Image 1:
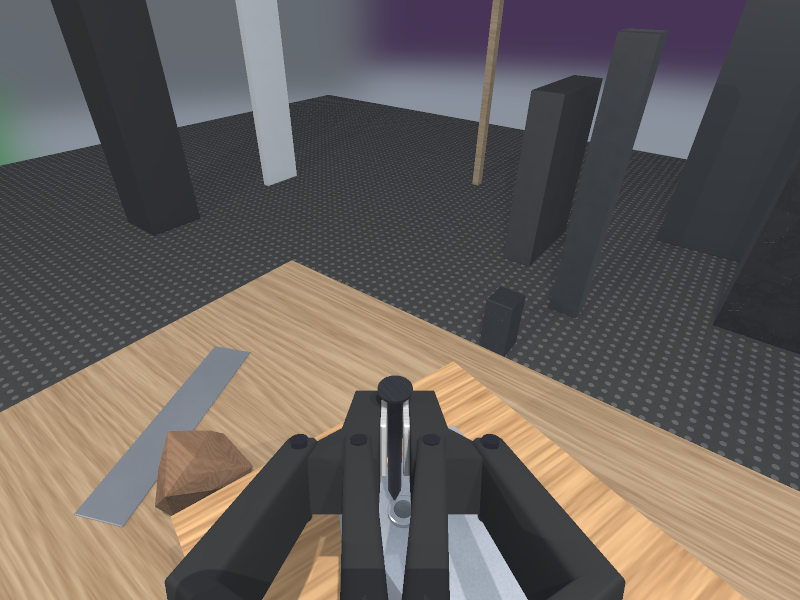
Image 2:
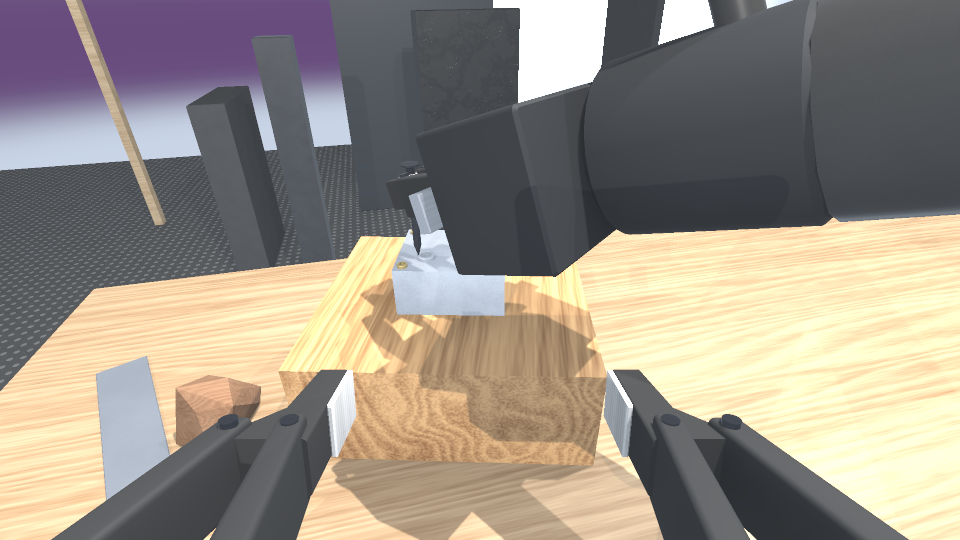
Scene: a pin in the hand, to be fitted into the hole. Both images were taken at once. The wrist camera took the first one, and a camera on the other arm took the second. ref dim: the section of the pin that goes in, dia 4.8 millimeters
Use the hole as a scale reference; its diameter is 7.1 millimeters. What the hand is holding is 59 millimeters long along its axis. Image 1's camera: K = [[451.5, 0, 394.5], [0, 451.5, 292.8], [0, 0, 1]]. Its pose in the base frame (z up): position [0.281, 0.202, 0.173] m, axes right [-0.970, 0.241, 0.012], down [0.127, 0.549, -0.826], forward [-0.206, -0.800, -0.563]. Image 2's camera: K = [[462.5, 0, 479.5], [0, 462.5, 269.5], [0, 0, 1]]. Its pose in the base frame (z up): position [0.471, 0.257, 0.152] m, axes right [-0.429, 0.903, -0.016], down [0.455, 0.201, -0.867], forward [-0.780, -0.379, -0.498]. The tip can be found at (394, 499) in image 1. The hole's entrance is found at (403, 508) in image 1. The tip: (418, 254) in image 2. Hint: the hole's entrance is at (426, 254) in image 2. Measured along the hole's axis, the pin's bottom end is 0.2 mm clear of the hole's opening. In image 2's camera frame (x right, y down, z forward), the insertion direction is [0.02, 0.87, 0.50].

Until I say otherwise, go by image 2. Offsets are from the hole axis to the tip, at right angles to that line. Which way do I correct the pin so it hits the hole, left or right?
right
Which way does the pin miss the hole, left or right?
left
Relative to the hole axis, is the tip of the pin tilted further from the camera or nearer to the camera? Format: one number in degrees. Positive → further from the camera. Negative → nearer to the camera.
0.4
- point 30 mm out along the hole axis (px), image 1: (405, 457)
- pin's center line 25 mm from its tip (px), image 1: (394, 458)
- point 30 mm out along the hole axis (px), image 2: (422, 210)
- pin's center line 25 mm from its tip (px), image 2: (414, 218)
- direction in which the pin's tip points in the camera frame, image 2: [0.02, 0.86, 0.50]
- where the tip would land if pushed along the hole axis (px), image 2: (418, 254)
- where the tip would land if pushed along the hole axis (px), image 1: (394, 500)
